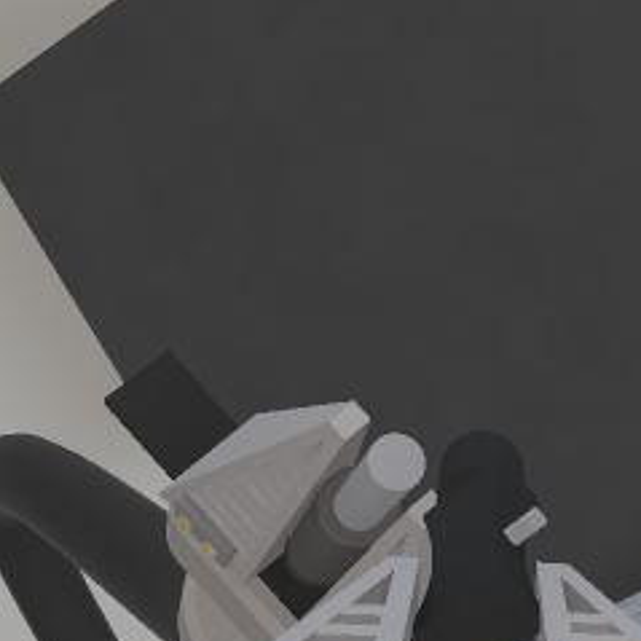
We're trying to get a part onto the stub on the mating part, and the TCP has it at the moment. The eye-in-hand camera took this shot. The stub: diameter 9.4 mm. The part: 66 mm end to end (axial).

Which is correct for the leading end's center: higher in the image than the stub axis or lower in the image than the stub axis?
lower

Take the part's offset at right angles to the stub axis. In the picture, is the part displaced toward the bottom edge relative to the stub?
Yes

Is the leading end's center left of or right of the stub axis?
right

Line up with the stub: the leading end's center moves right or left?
left

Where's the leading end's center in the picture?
[482, 470]

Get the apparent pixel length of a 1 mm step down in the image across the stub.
6.1

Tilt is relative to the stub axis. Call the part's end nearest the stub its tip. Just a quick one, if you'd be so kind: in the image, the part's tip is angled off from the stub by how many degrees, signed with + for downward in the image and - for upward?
-30°

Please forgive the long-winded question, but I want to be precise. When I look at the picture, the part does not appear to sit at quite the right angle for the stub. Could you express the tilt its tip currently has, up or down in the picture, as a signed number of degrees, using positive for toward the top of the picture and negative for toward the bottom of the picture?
+30°

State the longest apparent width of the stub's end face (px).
59 px

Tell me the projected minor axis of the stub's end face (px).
55 px

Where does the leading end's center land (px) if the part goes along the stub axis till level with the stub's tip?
[476, 475]

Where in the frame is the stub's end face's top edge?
[397, 433]

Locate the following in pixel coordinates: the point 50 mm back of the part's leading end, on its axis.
[477, 584]

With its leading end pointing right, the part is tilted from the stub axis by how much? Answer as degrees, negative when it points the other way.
13

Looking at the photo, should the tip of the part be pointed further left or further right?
It should be pointed further left.

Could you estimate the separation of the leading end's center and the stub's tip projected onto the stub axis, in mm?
3.7 mm

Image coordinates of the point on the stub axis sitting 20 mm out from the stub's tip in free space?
[422, 431]

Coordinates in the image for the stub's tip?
[396, 462]
